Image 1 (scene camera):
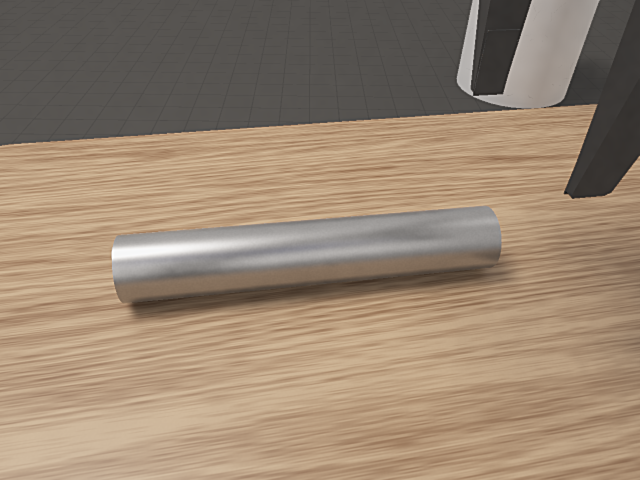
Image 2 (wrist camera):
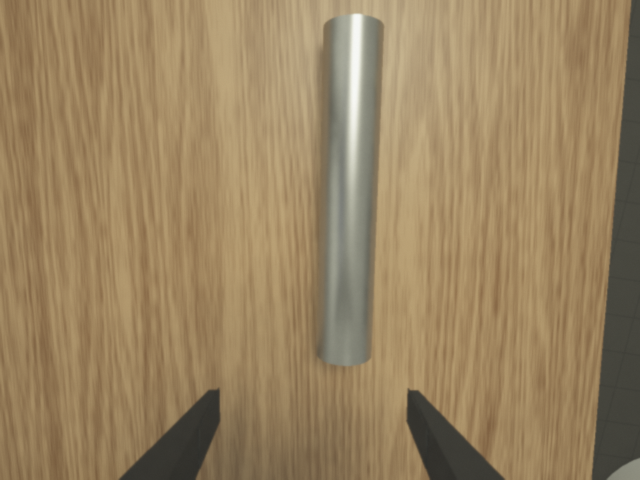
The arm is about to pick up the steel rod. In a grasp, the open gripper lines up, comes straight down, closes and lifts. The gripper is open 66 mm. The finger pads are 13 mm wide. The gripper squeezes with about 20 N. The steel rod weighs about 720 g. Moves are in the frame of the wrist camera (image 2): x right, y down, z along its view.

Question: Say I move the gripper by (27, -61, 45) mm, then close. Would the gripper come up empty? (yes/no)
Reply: yes

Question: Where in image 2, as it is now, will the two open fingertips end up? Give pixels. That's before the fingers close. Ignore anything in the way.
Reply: (302, 233) and (443, 234)

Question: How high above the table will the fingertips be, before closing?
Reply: 20 mm
